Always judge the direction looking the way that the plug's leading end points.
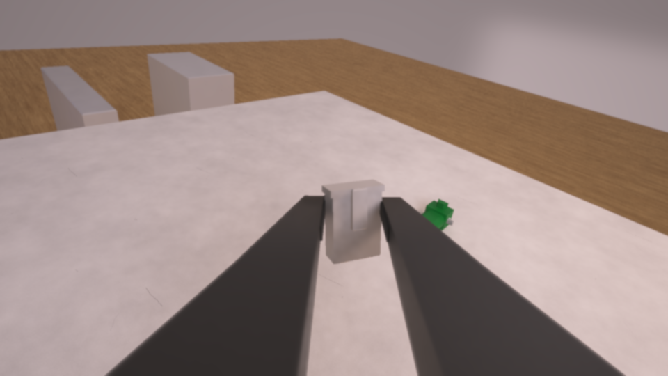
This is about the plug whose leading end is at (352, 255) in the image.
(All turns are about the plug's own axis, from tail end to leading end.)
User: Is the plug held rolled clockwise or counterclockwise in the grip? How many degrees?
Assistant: 23° counterclockwise
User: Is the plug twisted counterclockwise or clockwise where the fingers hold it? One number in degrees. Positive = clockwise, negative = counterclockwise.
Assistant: -23
